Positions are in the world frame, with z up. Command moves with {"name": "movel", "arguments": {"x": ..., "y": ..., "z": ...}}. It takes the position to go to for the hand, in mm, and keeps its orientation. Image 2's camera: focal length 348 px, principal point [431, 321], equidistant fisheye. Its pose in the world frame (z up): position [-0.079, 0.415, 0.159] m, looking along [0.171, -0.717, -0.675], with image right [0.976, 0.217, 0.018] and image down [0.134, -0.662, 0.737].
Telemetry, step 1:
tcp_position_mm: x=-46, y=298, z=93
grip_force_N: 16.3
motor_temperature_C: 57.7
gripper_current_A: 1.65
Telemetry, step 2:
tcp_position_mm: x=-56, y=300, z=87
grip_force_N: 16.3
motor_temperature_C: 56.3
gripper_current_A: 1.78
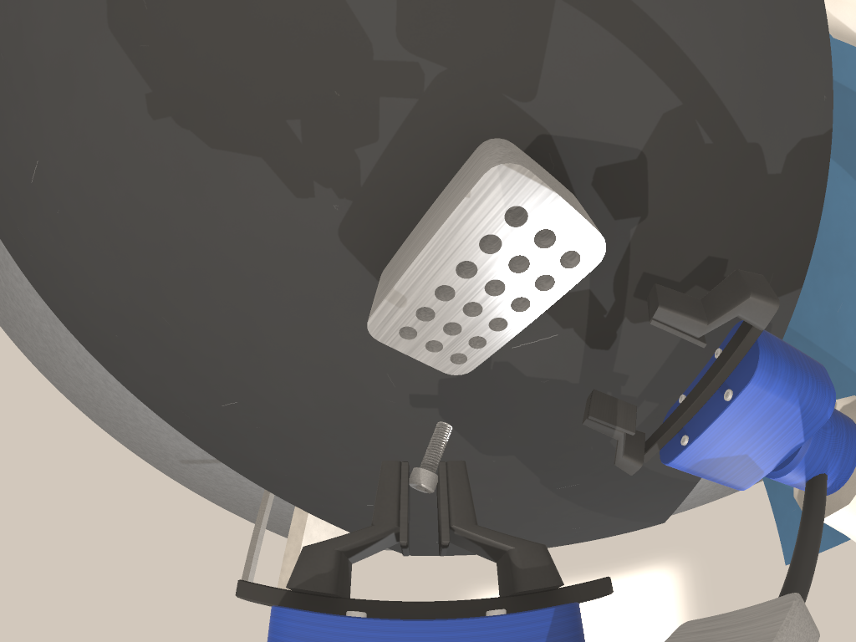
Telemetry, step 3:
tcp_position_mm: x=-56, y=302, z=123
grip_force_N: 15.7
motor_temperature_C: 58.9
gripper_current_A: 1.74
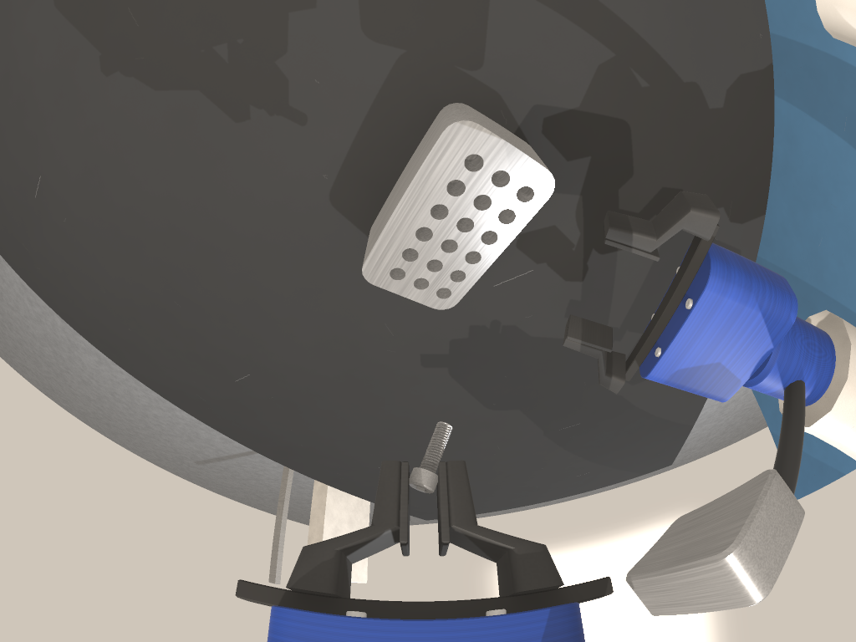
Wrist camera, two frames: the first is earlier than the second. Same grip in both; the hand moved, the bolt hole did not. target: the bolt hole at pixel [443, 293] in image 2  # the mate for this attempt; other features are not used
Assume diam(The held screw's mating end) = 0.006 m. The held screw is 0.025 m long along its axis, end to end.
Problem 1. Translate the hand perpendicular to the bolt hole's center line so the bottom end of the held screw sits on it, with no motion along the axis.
{"name": "movel", "arguments": {"x": -53, "y": 299, "z": 123}}
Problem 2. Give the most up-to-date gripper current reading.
1.74 A
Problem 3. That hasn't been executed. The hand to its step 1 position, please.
{"name": "movel", "arguments": {"x": -46, "y": 298, "z": 93}}
